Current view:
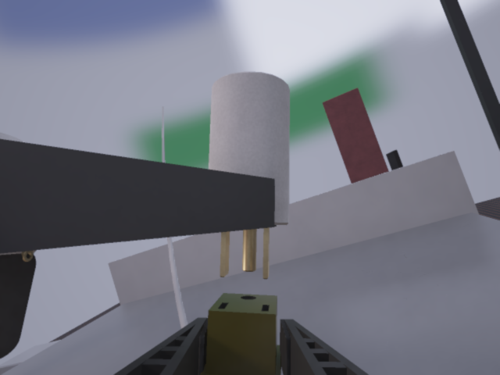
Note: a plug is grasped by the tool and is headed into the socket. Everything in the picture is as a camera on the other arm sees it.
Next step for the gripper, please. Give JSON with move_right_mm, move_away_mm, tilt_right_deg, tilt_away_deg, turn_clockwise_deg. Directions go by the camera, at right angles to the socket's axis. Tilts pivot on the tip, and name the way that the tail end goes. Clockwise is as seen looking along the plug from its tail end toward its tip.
{"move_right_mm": 0.0, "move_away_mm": 0.0, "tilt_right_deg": 0, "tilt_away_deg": 0, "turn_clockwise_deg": 0}
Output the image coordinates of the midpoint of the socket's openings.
[246, 302]
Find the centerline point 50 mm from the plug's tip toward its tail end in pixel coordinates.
[250, 123]
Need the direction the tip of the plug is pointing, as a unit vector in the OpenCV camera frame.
[-0.02, 0.99, -0.13]
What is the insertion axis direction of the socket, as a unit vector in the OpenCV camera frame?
[-0.02, 0.99, -0.13]
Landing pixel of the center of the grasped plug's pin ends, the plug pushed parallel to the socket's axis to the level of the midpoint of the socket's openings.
[246, 302]
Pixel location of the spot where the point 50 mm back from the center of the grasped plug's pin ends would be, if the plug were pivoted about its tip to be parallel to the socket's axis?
[250, 123]
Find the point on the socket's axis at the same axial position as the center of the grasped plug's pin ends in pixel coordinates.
[246, 273]
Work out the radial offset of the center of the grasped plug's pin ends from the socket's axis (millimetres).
0.0 mm
